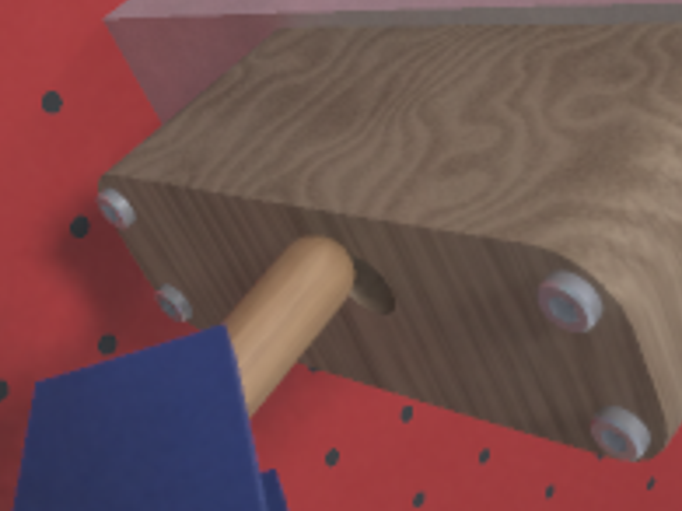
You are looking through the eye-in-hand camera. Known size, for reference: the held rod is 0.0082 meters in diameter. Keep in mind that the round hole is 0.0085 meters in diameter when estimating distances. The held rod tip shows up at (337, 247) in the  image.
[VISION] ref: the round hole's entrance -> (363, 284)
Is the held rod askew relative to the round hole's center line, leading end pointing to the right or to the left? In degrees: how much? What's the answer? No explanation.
5° left

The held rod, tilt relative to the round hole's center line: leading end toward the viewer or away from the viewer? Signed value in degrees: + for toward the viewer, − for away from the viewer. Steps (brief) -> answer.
If it were straight, the held rod would be seen about 63° from end-on
It's seen about 63° from end-on
Its rear end leans 63 - 63 = 0°
Final answer: 0

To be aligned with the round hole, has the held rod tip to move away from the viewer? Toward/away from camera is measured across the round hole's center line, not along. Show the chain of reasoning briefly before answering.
Leading end at (337, 247), round hole at (363, 284)
Gap along the axis ≈ 0.2 mm
Pushed straight in, it lands at (338, 246)
Its miss has a component of 9.3 px toward the viewer
Scale that way ≈ 4.37 px/mm
Offset = 9.3 / 4.37 = 2.1 mm
Final answer: Yes

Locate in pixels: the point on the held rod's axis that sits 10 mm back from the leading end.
(279, 317)

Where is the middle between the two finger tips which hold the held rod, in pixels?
(163, 441)

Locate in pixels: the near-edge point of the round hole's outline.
(377, 271)

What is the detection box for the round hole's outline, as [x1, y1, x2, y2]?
[332, 253, 395, 314]

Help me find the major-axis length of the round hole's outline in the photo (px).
80

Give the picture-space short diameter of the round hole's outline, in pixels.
36

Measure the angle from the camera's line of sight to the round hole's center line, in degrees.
63

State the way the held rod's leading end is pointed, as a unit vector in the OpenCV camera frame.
[0.62, -0.63, 0.46]

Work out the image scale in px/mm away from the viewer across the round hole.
4.3

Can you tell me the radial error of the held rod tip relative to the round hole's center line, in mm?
5.1
